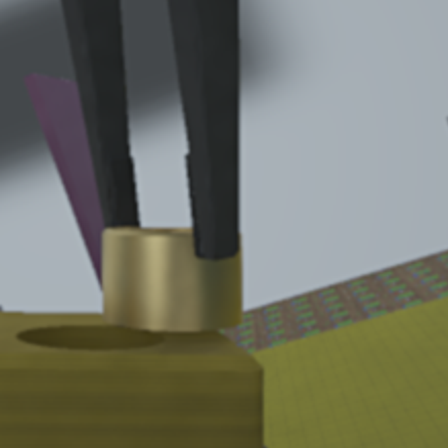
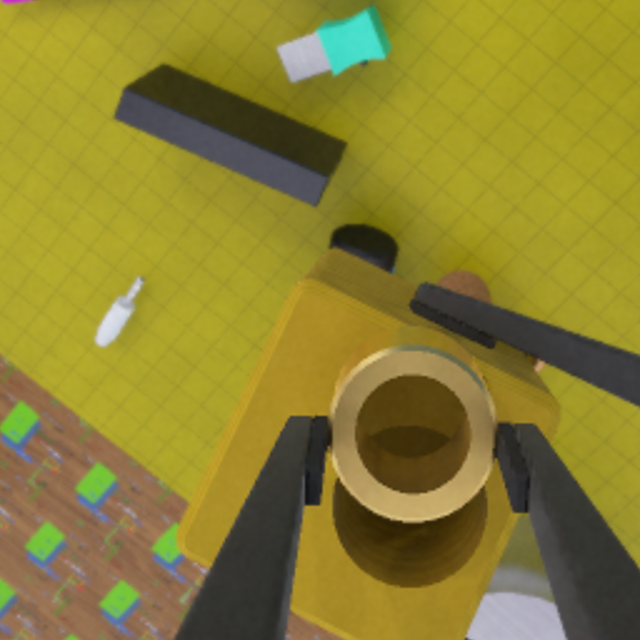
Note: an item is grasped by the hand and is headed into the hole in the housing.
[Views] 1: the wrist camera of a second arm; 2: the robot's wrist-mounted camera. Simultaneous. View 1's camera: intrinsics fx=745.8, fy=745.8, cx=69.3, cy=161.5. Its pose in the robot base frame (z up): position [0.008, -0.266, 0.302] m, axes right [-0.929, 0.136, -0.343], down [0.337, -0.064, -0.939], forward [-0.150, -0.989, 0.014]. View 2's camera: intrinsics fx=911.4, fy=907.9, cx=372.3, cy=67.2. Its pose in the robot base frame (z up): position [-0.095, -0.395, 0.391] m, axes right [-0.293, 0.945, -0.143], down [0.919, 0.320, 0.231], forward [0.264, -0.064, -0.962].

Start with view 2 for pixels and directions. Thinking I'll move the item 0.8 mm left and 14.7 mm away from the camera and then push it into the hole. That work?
Yes. It's already straight, so go ahead.
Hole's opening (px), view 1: [90, 336]
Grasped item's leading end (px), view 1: [171, 319]
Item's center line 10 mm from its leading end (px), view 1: [171, 256]
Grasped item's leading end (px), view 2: [410, 404]
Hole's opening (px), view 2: [409, 505]
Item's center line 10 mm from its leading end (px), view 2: [412, 424]
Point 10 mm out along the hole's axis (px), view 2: [410, 532]
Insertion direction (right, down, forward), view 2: [0.03, 0.12, 0.99]
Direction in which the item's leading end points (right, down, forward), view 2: [0.02, 0.10, 0.99]
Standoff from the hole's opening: 1.9 mm
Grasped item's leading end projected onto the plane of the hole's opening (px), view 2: [410, 401]
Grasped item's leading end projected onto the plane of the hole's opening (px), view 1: [171, 331]
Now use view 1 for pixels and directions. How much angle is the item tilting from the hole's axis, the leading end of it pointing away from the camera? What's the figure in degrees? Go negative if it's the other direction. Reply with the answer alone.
1
